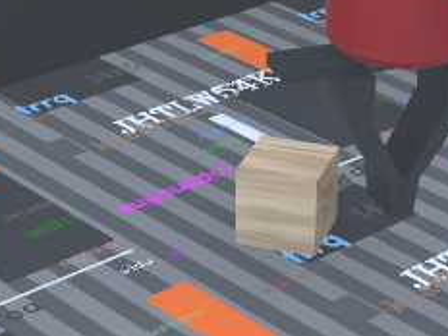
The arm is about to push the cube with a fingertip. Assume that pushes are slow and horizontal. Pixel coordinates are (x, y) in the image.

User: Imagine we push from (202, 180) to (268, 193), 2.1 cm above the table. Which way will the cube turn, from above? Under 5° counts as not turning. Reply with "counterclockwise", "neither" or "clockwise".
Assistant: counterclockwise
